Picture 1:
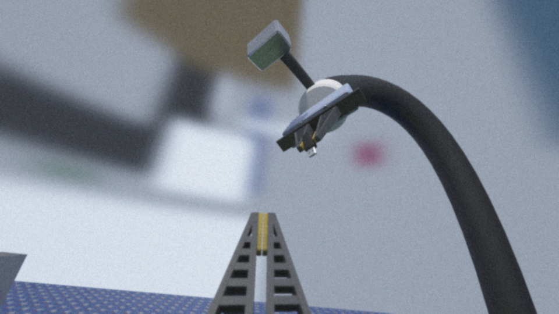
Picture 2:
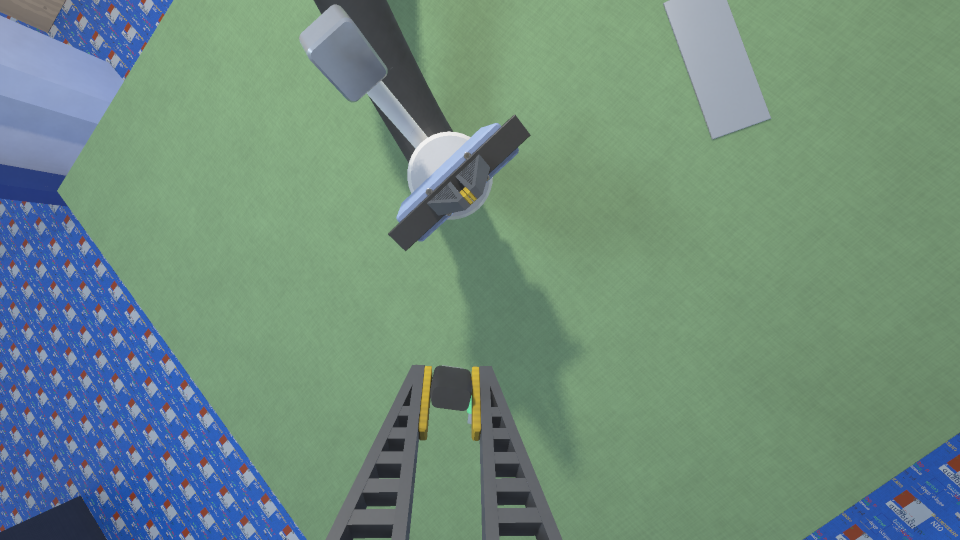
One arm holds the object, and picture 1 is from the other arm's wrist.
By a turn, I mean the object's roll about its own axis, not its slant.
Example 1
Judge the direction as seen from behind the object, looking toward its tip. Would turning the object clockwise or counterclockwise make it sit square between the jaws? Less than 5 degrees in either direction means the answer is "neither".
counterclockwise

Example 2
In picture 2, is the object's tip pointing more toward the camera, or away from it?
away
